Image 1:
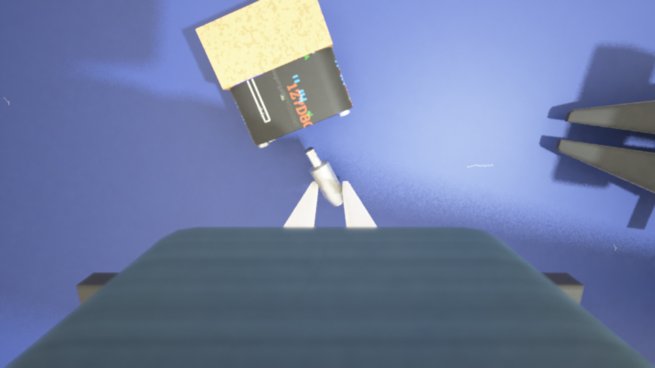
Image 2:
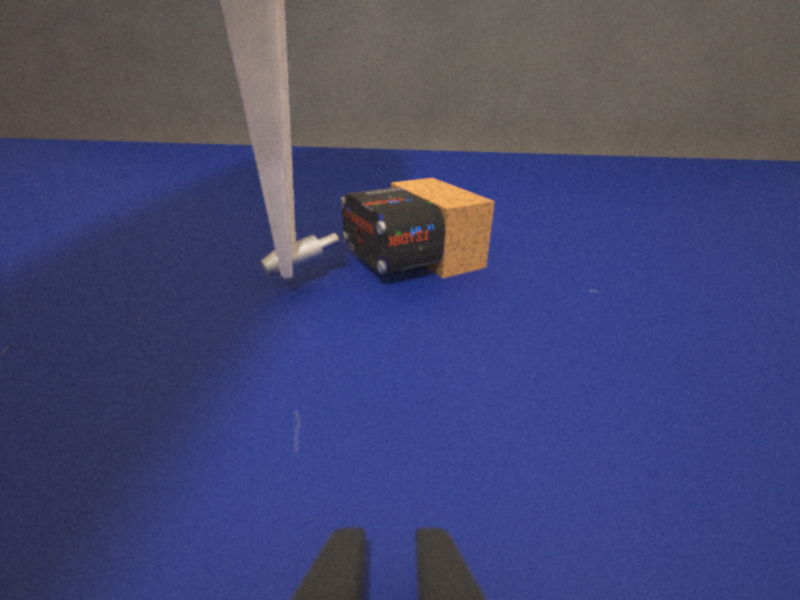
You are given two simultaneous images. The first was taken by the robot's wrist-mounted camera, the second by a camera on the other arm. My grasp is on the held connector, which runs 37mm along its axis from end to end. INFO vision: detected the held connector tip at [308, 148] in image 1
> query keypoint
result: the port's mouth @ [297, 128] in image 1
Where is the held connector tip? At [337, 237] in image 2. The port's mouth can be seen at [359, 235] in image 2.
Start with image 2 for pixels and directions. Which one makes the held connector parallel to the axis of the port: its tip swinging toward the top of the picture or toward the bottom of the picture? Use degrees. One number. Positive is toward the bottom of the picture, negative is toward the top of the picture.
12
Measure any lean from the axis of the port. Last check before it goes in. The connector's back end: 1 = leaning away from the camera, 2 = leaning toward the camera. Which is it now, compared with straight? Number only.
2
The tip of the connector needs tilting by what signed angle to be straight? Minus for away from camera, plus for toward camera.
+2°
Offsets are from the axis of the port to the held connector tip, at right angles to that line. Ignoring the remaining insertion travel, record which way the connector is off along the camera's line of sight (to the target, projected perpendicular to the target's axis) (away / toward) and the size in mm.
Toward, 2 mm
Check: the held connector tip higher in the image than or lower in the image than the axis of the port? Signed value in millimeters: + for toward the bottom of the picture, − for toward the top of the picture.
-1
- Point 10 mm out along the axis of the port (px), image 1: [305, 145]
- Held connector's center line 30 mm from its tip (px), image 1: [333, 192]
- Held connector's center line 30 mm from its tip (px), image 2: [279, 262]
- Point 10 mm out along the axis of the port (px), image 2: [340, 238]
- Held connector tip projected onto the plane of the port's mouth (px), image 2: [360, 233]
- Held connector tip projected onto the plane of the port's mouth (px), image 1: [300, 127]
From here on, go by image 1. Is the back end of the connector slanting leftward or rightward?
It slants rightward.
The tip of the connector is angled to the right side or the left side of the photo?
It is angled to the left side.
